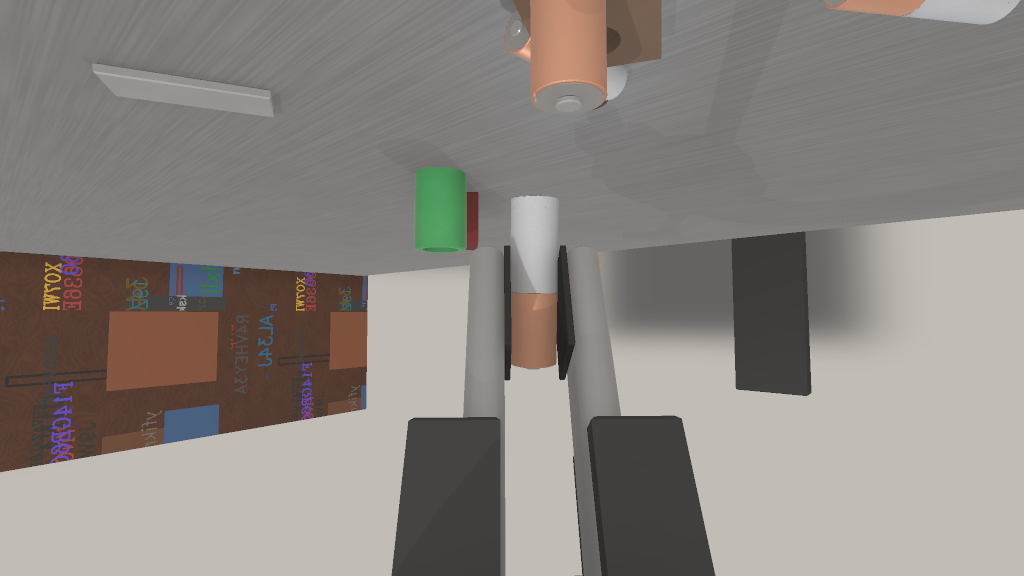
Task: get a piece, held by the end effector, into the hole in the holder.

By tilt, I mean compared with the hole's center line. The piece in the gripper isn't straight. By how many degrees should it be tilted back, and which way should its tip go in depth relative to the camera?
5.5°, tip away from the camera
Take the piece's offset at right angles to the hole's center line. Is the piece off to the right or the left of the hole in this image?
The left
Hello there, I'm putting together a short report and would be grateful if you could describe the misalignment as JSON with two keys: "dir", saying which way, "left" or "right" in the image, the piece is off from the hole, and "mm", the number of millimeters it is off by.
{"dir": "left", "mm": 16}
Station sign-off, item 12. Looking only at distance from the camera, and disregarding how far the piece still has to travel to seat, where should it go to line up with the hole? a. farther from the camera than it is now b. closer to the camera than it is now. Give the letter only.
b
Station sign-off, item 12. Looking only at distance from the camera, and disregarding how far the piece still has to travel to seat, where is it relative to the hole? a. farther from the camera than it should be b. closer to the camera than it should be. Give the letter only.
a
